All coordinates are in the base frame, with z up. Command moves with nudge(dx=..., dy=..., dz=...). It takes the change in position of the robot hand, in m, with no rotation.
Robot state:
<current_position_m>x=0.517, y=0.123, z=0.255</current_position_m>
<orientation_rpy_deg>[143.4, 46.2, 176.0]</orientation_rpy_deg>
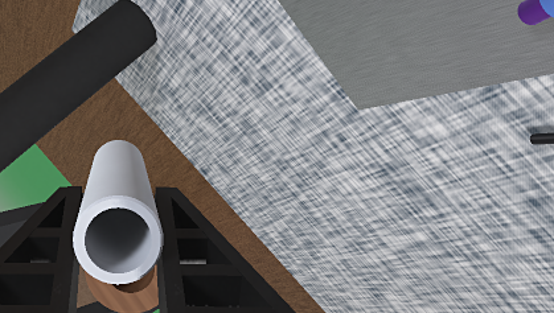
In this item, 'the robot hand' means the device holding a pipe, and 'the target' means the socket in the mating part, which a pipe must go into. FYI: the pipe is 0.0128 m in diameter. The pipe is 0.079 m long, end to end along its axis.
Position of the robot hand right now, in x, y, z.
x=0.517, y=0.123, z=0.255
